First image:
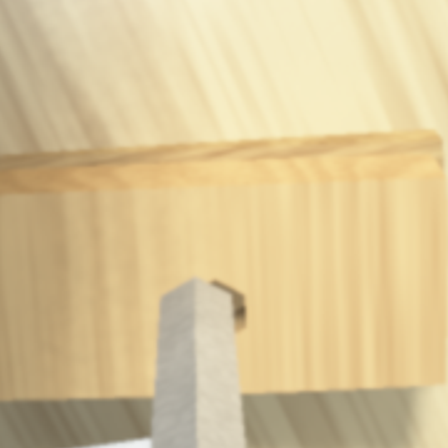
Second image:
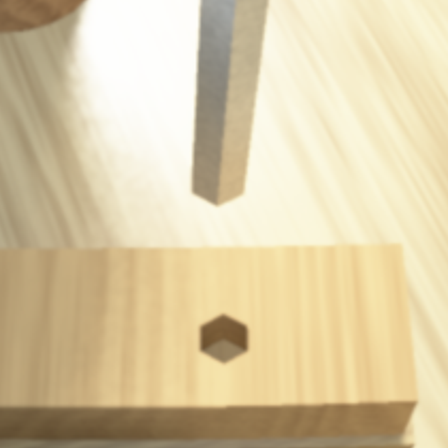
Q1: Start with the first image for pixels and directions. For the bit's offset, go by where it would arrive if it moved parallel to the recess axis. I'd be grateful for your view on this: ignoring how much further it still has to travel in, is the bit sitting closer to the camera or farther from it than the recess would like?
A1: closer
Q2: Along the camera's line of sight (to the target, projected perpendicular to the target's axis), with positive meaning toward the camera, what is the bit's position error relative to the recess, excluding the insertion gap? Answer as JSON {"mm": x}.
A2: {"mm": 11}
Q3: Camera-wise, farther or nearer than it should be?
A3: Nearer
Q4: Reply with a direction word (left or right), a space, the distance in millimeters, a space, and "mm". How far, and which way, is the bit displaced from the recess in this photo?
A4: left 3 mm
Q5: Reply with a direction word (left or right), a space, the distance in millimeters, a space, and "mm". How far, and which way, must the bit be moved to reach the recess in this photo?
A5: right 3 mm
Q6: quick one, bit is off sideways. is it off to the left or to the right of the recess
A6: to the left
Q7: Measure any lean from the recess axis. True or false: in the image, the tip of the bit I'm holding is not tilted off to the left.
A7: False
